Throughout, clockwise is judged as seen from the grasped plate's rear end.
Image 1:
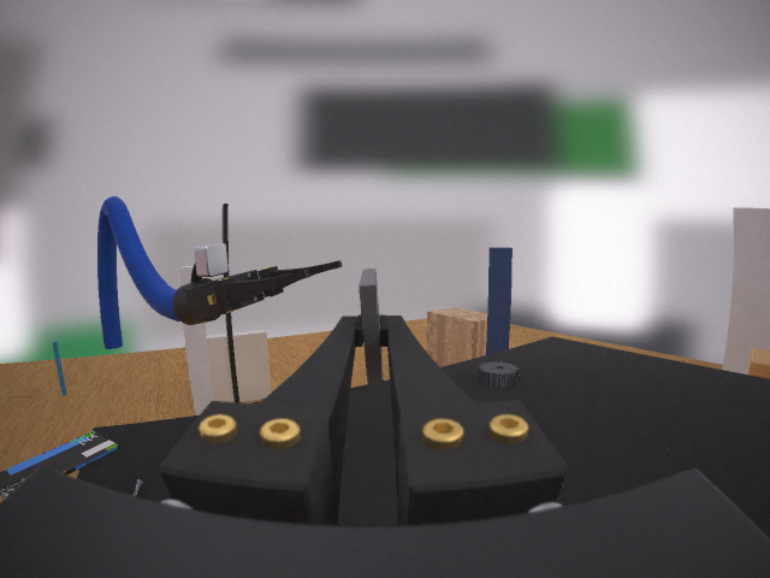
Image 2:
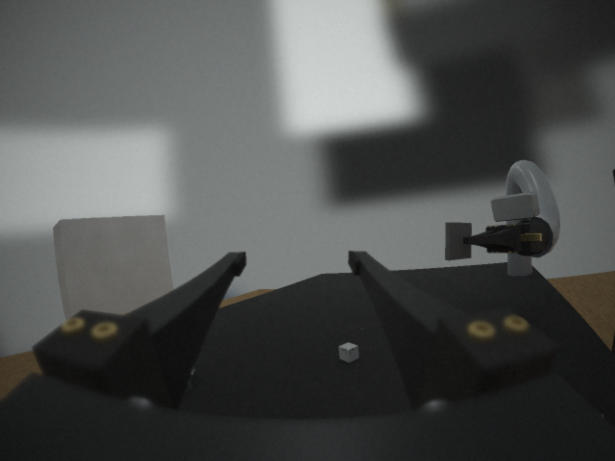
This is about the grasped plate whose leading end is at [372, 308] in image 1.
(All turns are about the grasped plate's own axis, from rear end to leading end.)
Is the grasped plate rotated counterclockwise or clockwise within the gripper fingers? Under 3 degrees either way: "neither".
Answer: counterclockwise
